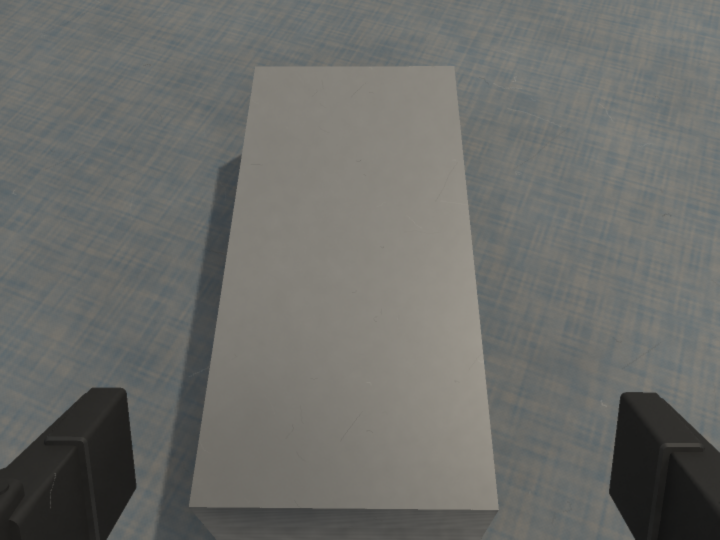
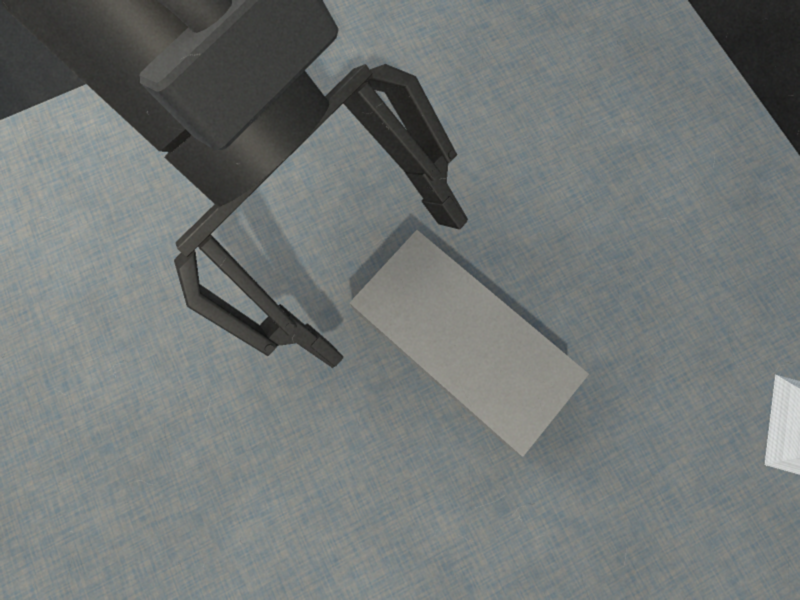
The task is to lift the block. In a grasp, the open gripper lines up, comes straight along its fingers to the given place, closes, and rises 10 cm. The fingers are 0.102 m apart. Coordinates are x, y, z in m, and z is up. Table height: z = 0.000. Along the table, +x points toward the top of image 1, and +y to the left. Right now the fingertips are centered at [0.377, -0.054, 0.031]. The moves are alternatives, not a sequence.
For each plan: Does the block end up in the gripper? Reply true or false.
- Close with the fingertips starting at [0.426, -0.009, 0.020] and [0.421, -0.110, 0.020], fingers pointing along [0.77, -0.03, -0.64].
true
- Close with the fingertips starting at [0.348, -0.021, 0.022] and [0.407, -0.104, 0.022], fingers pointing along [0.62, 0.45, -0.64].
false
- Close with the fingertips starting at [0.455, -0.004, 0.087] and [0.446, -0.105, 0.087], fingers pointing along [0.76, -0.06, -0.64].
false
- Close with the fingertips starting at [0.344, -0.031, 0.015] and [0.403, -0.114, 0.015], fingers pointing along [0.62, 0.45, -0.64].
false
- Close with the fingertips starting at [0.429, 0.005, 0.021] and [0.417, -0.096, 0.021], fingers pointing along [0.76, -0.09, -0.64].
true
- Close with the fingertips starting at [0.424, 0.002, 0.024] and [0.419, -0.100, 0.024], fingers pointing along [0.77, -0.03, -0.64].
true
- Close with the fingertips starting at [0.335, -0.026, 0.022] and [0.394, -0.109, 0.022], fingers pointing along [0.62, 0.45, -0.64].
false
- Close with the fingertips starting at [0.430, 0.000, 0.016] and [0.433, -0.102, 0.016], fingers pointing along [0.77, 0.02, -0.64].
true
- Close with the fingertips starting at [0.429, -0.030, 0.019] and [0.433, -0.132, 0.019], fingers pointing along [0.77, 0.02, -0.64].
false
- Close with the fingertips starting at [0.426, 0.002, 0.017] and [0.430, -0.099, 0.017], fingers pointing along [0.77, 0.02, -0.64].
true
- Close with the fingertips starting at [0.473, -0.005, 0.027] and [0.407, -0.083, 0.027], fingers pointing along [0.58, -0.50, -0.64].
false
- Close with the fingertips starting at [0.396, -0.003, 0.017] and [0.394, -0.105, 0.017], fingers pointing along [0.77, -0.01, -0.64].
true
